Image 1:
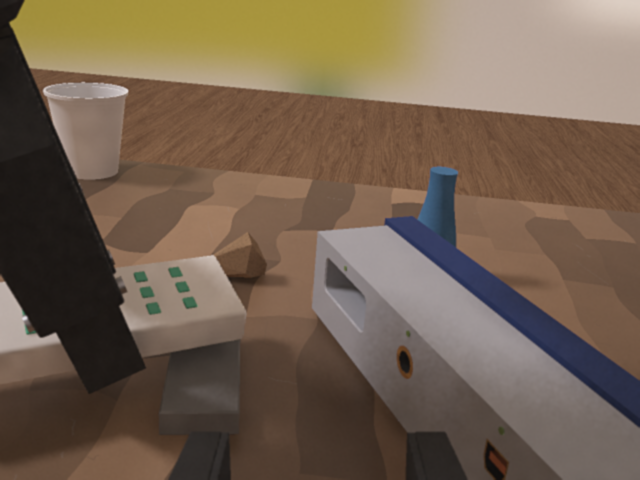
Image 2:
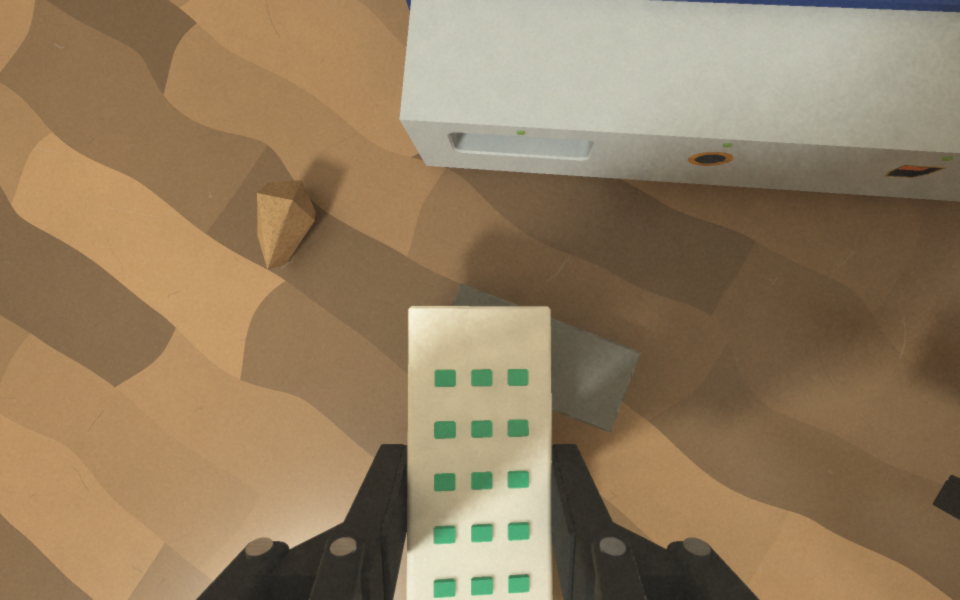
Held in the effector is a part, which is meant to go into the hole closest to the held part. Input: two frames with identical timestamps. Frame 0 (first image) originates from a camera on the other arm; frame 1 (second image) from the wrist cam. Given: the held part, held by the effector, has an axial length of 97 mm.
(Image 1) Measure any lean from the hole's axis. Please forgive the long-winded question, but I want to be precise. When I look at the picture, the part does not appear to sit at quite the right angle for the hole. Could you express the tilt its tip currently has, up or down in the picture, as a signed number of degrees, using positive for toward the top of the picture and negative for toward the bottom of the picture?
+2°

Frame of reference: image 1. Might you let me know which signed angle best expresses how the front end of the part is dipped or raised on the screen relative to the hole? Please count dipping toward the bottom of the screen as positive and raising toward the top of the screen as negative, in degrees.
-2°

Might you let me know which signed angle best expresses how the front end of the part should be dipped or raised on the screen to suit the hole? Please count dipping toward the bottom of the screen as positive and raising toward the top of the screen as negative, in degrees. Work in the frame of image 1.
+2°

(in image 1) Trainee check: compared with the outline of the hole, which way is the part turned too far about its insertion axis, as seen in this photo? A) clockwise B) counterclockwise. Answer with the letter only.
A

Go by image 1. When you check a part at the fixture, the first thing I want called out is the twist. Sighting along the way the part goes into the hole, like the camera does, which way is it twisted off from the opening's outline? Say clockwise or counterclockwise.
clockwise

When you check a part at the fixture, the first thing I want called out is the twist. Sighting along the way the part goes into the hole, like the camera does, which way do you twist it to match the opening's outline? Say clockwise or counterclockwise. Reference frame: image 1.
counterclockwise

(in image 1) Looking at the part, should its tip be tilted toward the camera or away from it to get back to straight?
toward

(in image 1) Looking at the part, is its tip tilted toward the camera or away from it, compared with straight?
away

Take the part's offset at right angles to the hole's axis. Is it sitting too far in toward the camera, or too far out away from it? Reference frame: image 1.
Too far out away from it

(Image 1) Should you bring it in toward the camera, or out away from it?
In toward the camera

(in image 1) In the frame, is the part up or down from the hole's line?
It's up from the line in the frame.

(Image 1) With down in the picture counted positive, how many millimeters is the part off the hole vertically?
-4.3 mm

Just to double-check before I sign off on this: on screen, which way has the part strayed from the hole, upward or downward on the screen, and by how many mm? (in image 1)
Upward, 4.3 mm

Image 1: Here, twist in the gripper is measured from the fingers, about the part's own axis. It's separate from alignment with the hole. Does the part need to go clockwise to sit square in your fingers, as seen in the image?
No

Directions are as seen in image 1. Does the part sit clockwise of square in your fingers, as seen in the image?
Yes
